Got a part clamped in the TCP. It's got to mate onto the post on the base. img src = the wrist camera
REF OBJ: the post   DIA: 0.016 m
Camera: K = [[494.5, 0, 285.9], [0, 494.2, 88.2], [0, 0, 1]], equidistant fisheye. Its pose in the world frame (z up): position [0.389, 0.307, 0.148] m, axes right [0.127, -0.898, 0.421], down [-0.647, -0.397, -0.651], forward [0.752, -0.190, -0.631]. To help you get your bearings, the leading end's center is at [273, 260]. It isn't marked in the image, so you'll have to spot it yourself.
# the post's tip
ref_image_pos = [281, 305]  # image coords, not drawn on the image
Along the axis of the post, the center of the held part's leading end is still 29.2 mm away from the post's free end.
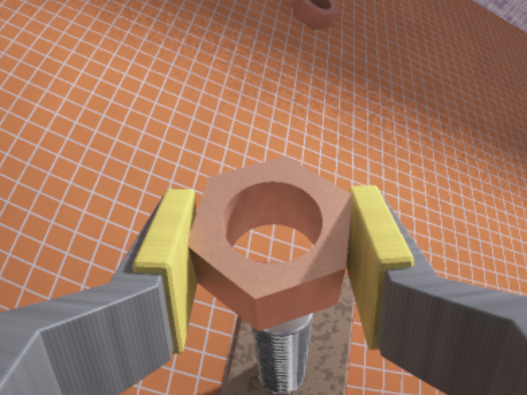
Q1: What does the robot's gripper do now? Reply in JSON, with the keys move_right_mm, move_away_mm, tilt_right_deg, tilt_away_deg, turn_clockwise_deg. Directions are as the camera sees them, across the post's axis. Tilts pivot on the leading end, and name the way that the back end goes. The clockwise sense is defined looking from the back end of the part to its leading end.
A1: {"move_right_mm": 1.6, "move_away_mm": 4.1, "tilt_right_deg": 0, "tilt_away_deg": 0, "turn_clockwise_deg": 0}
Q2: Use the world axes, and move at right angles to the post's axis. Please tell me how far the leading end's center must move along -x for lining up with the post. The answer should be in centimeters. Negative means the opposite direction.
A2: -0.43
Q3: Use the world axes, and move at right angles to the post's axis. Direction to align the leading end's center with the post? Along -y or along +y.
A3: -y
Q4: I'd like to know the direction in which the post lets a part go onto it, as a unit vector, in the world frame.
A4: [-0.01, -0.42, -0.91]
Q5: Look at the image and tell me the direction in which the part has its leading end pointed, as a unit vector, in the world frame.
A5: [-0.01, -0.42, -0.91]
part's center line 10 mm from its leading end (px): [272, 232]
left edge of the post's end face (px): [251, 305]
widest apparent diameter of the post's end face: 60 px
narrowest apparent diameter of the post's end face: 53 px
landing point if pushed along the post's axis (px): [274, 320]
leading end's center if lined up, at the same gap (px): [281, 242]
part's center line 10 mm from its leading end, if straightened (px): [272, 232]
